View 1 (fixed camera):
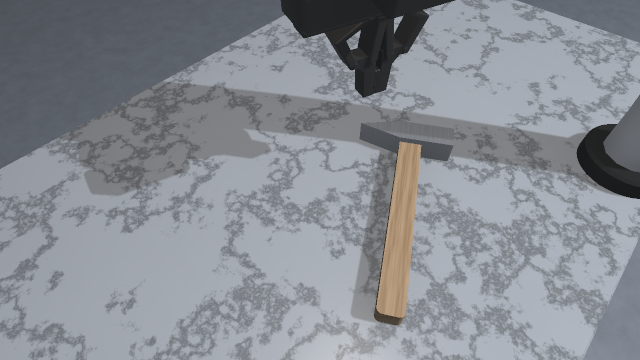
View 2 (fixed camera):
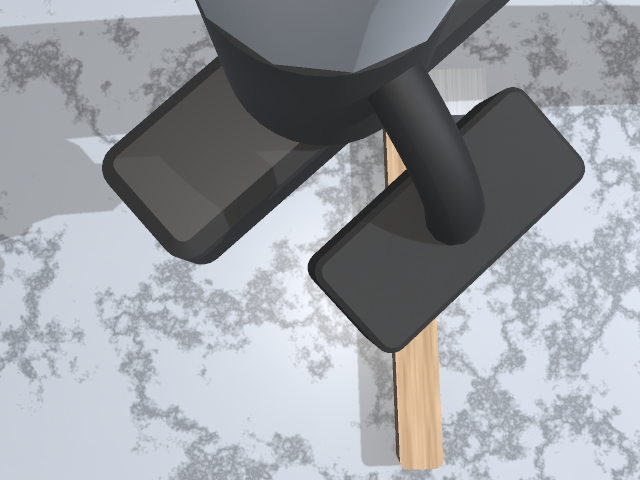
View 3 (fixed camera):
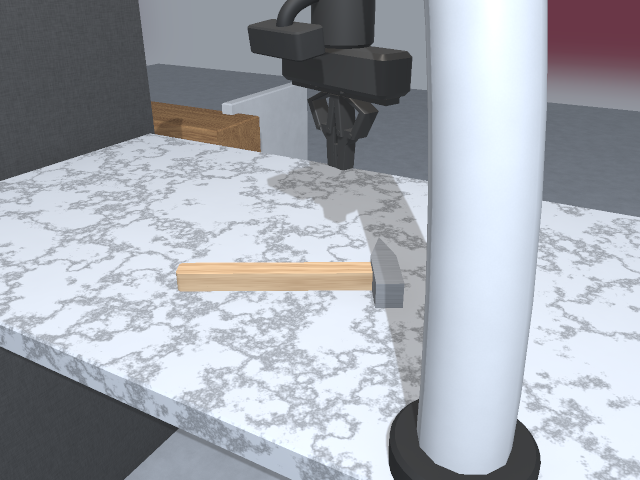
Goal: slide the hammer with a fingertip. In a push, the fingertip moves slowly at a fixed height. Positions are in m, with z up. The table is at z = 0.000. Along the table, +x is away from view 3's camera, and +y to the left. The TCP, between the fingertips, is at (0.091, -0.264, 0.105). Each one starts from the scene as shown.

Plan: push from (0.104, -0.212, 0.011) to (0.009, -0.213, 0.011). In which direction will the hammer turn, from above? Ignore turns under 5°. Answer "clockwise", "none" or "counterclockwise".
counterclockwise

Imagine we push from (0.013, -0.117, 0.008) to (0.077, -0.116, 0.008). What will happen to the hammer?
It slides, and turns clockwise by about 15° (seen from above).

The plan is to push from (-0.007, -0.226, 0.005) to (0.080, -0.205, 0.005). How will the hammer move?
It slides, and turns clockwise by about 30° (seen from above).

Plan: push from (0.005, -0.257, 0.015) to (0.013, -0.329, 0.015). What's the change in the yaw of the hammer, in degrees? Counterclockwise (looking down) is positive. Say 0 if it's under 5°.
44

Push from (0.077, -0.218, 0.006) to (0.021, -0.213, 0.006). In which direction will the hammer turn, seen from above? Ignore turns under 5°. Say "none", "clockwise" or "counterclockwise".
counterclockwise

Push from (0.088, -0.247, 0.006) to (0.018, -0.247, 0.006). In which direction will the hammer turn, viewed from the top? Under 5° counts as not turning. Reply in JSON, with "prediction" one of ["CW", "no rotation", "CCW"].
{"prediction": "CCW"}
